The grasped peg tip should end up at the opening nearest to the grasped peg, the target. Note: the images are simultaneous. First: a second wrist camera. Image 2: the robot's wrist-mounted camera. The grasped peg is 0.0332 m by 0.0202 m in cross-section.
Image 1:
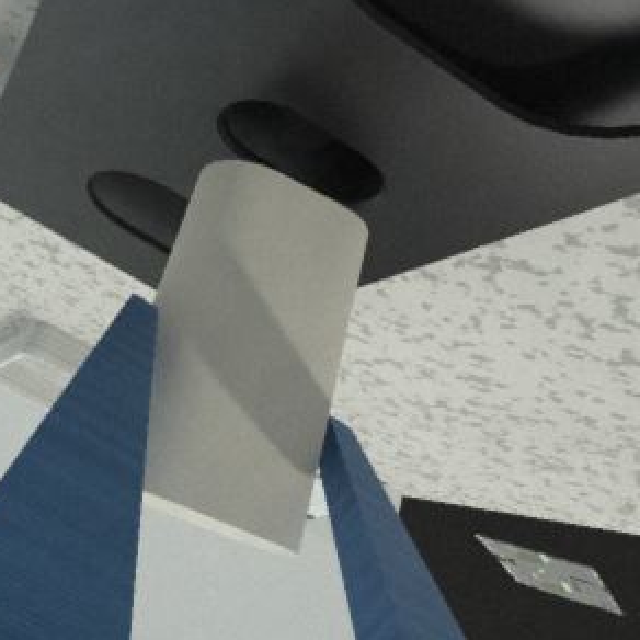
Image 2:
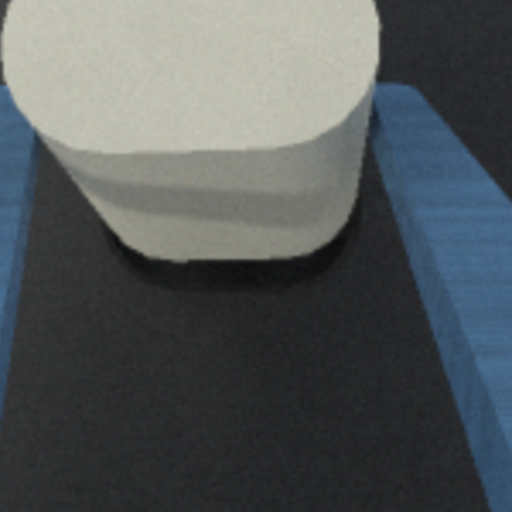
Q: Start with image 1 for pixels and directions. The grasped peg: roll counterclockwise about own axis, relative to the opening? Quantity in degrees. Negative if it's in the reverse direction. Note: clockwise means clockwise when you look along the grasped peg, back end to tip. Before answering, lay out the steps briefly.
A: Across its tip, its midline runs from (205, 167) to (357, 245)
Matched to the opening, that would run from (206, 166) to (355, 245)
So it's rolled about 1° counterclockwise
Answer: +1

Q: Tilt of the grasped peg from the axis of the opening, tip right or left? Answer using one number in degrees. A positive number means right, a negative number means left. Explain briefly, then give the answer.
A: Tip at (283, 207)
50 mm back along its center line: (200, 492)
If it were straight, that would be at (178, 482)
The difference has a component of 25.0 px right
At about 6.82 px/mm, that's 25.0 / 6.82 = 3.7 mm
Its back end leans asin(3.7 / 50) = 4° that way, so its tip points left
Answer: -4

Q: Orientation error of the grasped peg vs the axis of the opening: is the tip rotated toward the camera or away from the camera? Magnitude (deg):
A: toward, 1°

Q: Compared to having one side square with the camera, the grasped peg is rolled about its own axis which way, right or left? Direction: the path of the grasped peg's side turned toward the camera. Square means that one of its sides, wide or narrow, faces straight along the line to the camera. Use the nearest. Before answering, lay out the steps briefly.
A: Across its tip, its midline runs from (205, 167) to (357, 245)
Square to the camera, that would run from (198, 182) to (371, 233)
So it's rolled about 22° right
Answer: right
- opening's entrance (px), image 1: (300, 158)
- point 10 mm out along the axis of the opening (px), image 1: (284, 201)
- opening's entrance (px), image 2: (229, 200)
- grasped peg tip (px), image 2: (225, 173)
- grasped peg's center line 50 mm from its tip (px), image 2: (190, 45)
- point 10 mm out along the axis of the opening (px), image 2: (230, 183)
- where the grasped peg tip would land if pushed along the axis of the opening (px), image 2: (223, 192)
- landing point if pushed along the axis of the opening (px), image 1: (300, 162)
